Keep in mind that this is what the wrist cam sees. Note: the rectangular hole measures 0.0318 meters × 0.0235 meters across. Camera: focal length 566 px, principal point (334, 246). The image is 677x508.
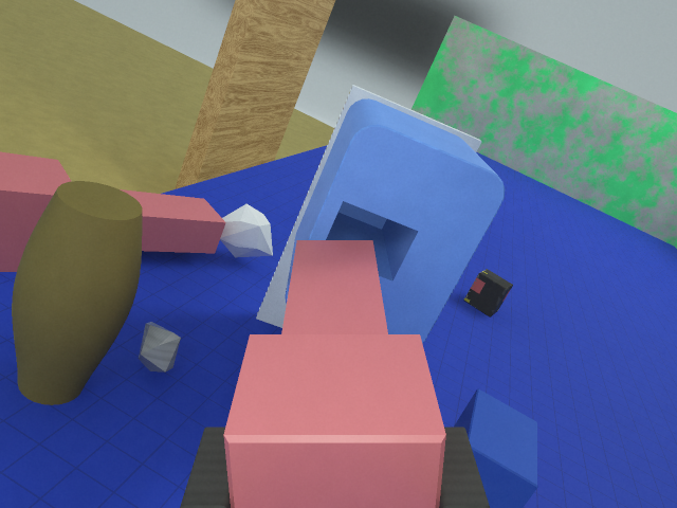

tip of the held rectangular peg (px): (334, 264)
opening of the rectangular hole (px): (368, 242)
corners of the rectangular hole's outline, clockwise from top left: (343, 201), (418, 231), (392, 281), (319, 253)
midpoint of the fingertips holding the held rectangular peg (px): (334, 437)
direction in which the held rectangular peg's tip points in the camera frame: [0.00, -0.39, 0.92]
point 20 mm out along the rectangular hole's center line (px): (371, 263)
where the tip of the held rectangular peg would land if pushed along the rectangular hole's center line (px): (334, 261)
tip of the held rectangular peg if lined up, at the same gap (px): (369, 245)
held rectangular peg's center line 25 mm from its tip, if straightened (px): (334, 294)
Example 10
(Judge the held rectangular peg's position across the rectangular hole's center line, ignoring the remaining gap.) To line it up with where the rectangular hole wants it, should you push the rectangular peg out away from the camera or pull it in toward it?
Pull in
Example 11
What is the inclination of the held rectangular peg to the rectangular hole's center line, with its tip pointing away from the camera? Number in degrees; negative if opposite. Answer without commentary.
0
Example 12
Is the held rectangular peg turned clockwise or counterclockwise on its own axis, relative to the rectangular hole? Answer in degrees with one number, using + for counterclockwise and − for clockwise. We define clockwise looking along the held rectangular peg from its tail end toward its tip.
23
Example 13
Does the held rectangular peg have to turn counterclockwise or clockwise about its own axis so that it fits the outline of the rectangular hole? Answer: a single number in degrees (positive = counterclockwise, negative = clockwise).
-23
